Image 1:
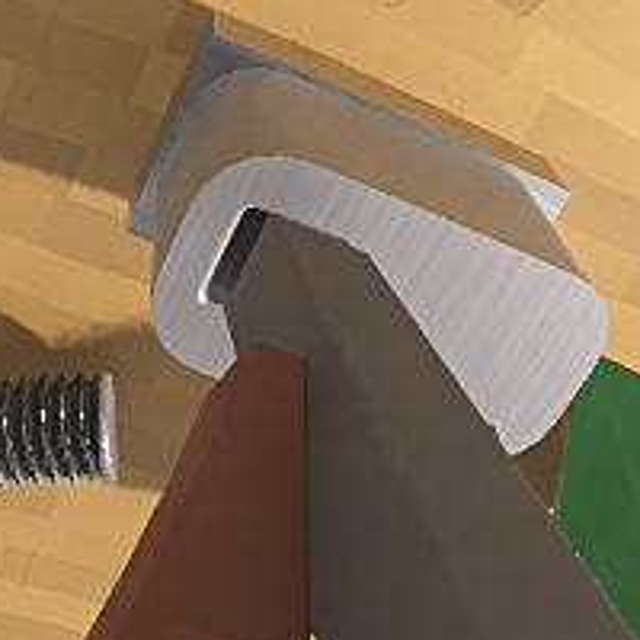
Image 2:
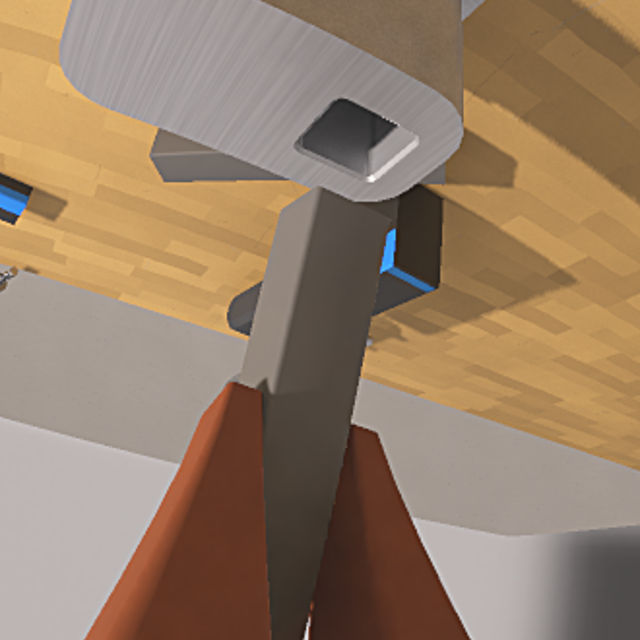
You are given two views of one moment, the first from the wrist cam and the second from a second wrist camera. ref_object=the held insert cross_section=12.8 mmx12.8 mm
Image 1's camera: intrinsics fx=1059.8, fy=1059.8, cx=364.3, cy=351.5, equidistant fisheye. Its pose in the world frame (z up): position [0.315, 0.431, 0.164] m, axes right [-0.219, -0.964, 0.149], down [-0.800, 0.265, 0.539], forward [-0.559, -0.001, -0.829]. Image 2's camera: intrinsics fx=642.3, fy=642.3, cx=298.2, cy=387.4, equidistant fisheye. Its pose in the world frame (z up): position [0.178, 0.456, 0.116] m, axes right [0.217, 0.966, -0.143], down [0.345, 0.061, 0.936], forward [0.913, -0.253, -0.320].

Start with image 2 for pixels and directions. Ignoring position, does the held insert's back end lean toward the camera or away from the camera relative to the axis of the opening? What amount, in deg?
9° away
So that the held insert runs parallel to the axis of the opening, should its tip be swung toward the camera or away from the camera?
Away
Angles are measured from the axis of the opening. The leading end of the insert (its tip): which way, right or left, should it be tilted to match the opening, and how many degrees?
Left, 4°
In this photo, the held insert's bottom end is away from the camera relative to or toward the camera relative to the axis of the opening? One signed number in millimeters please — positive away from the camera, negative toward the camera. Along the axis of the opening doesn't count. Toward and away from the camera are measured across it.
5
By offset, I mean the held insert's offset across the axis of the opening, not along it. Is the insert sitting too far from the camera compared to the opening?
Yes
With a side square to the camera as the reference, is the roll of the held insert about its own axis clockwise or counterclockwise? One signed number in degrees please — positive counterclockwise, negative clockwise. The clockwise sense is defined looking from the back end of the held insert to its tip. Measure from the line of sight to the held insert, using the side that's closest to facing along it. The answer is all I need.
-25
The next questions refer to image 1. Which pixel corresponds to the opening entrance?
(275, 273)
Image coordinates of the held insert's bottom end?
(297, 284)
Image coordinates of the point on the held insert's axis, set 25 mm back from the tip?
(340, 376)
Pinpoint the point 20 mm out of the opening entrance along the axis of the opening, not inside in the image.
(289, 363)
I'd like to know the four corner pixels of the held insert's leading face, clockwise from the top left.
(270, 211), (372, 255), (322, 353), (221, 313)
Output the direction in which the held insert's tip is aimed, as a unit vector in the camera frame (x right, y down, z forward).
[-0.22, -0.39, 0.89]
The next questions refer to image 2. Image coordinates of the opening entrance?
(355, 143)
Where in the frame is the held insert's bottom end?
(334, 214)
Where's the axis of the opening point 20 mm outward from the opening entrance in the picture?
(341, 251)
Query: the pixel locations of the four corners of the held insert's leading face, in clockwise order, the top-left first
(278, 211), (318, 185), (392, 219), (347, 240)
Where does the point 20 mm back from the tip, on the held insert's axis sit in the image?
(306, 340)
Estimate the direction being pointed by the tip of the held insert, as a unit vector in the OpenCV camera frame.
[0.21, -0.96, 0.16]
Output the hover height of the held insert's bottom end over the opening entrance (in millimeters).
11
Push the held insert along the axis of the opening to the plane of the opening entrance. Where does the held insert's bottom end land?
(341, 159)
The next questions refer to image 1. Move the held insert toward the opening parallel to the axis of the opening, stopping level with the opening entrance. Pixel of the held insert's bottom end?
(288, 240)
